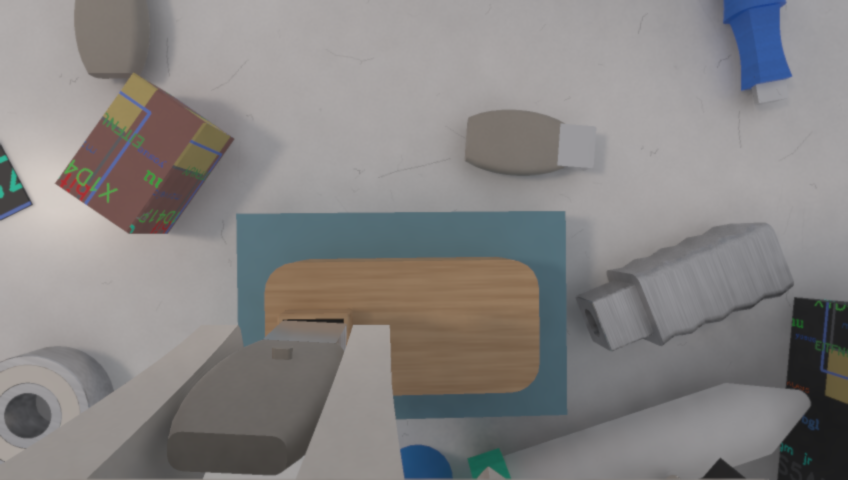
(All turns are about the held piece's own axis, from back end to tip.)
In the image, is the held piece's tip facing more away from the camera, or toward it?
away
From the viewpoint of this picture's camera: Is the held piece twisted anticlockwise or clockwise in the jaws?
clockwise
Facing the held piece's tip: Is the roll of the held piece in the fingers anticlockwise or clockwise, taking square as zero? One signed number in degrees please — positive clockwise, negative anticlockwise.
-3
